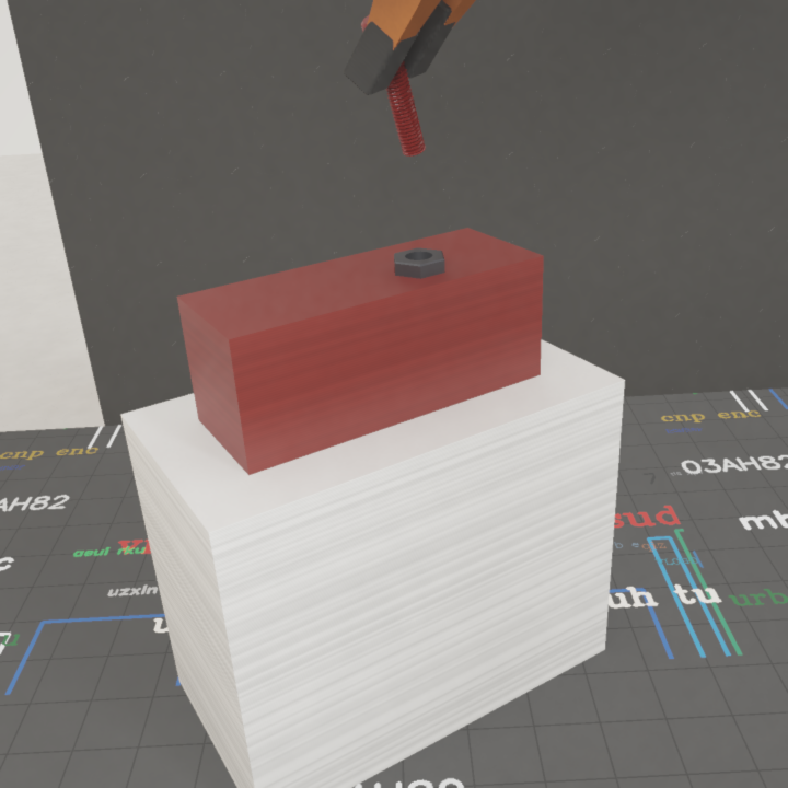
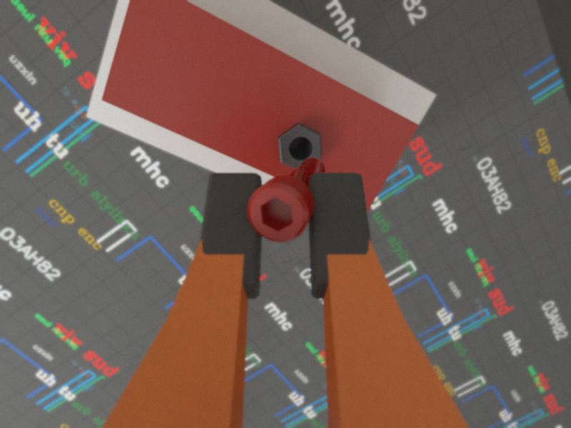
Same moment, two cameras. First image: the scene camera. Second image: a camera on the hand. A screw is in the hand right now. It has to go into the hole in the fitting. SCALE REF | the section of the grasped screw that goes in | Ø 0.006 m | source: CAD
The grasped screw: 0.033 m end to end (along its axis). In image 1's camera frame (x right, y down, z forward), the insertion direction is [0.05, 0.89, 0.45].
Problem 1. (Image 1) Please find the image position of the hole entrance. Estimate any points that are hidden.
(418, 255)
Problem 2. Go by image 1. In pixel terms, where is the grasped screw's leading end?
(414, 150)
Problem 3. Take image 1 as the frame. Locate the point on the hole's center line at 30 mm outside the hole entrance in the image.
(414, 139)
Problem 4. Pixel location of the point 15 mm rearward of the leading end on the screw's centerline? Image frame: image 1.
(399, 93)
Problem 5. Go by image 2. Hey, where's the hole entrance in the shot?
(300, 148)
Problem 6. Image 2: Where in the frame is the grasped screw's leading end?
(313, 169)
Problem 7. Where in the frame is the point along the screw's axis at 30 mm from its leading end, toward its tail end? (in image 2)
(282, 207)
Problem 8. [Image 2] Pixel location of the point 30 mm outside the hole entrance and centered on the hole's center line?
(315, 172)
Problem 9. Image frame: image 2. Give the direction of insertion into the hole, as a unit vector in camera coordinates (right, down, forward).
[-0.07, -0.36, 0.93]
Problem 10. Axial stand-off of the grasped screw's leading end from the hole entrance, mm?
27.4 mm
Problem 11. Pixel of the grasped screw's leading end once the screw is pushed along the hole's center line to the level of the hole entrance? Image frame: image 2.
(300, 148)
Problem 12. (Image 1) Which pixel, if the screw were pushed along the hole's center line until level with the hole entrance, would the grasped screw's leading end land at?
(418, 255)
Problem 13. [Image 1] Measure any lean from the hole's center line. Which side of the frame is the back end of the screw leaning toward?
Left
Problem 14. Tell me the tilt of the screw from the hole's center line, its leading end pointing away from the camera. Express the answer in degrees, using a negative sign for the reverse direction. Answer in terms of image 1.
+14
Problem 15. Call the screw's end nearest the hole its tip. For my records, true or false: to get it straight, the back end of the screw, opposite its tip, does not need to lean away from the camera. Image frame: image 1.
False
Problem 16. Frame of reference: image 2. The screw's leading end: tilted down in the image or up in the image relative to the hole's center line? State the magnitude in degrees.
Down, 2°
